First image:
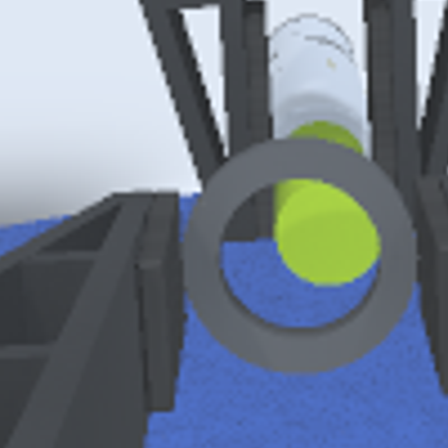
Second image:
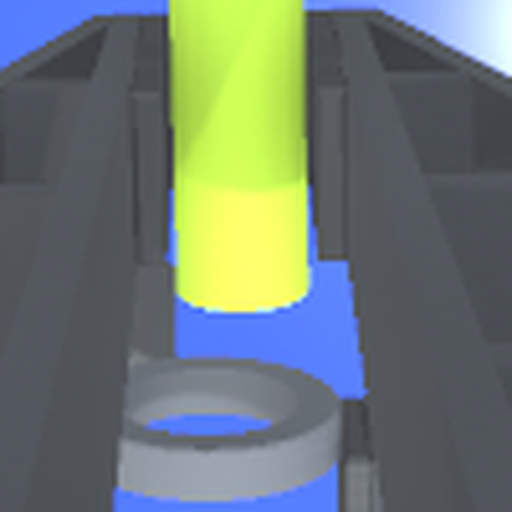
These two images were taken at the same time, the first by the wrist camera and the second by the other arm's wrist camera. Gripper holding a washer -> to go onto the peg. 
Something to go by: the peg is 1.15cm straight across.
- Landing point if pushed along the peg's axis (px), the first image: [298, 226]
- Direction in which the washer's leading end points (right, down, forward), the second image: [0.00, -0.99, -0.15]
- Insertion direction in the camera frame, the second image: [-0.02, -0.98, -0.18]
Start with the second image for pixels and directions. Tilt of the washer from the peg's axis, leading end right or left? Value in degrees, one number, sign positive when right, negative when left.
+1.4
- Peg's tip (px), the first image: [329, 233]
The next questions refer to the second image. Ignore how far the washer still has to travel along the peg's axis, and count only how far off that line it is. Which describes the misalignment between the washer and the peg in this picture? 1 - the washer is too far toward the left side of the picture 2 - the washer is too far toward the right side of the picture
1
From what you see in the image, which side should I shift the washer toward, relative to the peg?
The right
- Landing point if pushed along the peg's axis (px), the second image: [205, 293]
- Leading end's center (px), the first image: [300, 250]
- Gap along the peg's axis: 9.9 mm
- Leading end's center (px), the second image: [208, 400]
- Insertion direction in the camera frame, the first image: [-0.02, -0.17, 0.99]
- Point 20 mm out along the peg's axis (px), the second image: [247, 502]
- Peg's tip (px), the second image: [242, 288]
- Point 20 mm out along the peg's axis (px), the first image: [335, 283]
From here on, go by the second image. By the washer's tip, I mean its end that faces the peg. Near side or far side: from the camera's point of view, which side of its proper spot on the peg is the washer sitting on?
Near side
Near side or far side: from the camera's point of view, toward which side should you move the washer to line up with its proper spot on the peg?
Far side
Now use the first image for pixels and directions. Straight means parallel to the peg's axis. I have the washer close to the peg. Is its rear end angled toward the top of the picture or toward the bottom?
Top
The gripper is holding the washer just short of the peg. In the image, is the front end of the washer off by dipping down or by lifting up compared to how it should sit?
down
